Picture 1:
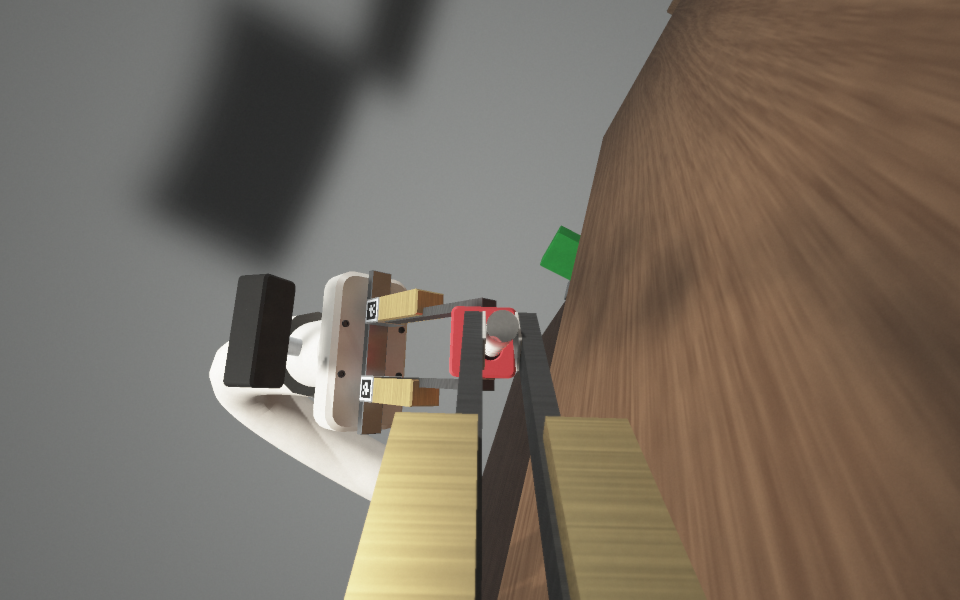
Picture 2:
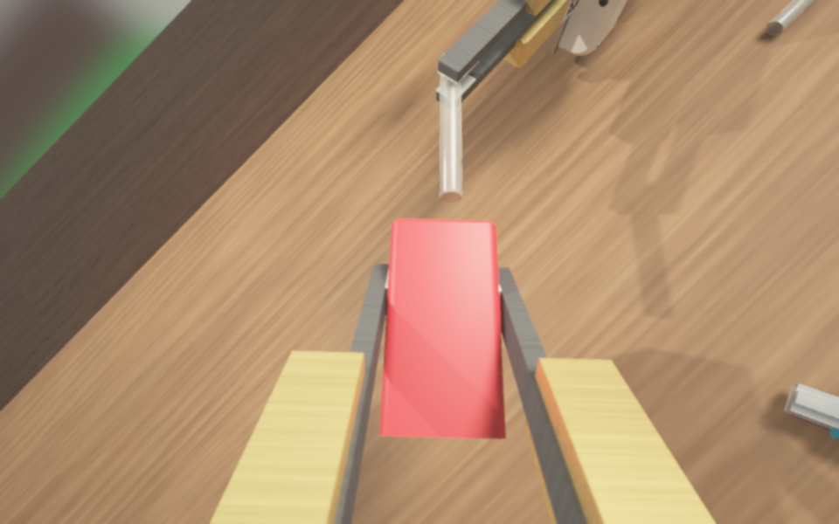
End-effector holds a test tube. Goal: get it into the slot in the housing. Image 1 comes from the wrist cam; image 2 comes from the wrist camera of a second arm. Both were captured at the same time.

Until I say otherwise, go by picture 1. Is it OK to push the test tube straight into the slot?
Yes. It's lined up and straight, so guide it straight in.
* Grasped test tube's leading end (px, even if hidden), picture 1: [492, 346]
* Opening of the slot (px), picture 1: [490, 348]
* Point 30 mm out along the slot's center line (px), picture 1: [493, 343]
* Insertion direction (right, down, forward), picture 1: [-0.01, 0.17, 0.99]
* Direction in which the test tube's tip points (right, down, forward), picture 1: [-0.01, 0.17, 0.99]
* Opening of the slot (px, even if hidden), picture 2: [450, 242]
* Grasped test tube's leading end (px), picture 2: [450, 197]
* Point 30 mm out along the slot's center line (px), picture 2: [450, 173]
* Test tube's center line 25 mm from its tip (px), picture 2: [450, 143]
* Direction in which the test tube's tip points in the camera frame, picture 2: [-0.02, 0.94, -0.34]
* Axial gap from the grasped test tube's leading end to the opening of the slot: 19 mm
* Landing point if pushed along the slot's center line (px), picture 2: [451, 242]
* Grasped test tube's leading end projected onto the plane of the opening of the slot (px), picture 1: [490, 349]
